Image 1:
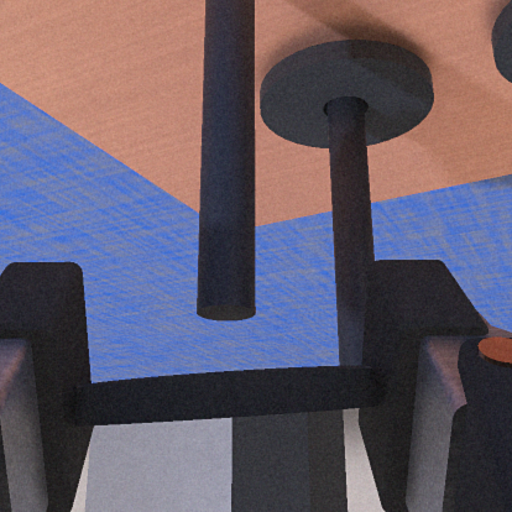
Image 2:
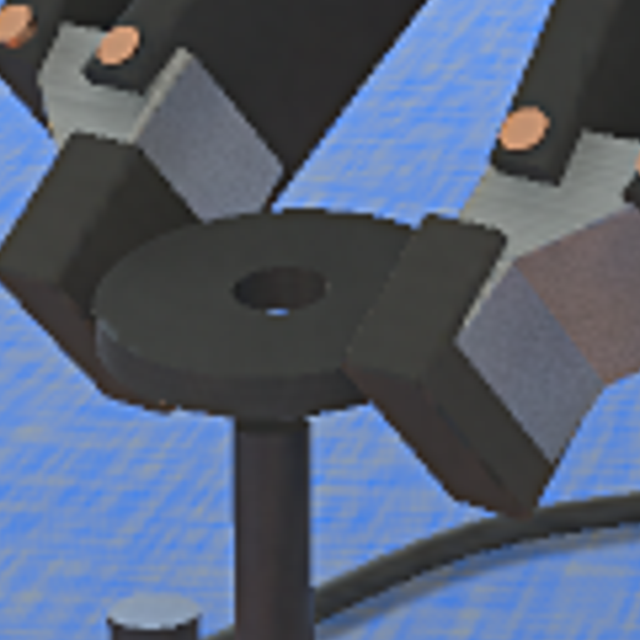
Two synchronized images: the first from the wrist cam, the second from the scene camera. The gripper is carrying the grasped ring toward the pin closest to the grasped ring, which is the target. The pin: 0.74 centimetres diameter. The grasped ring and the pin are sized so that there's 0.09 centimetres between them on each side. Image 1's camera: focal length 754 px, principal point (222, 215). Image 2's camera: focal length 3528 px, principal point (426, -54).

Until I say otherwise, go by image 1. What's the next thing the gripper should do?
Tilt the grasped ring's rear end 4.5° left and 9.0° towards the camera, pivoting on its leading end. Shift the grasped ring 2.1 mm away from the camera. Then slide it straight on.
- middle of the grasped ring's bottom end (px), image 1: (224, 377)
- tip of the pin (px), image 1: (226, 313)
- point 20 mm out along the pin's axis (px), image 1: (224, 482)
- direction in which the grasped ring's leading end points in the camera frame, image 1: [-0.06, -0.97, 0.24]
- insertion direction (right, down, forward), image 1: [0.01, -0.92, 0.39]
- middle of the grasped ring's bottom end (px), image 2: (284, 330)
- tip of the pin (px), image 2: (271, 422)
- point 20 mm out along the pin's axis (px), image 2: (267, 215)
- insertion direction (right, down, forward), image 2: [0.01, 0.98, 0.19]
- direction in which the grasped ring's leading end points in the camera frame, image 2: [0.05, 0.93, 0.36]
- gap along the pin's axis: 8.4 mm
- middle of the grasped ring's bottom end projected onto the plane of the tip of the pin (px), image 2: (285, 417)
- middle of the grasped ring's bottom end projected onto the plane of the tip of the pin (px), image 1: (225, 308)
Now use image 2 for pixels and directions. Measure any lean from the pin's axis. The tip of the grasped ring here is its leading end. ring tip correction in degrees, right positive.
-2.7
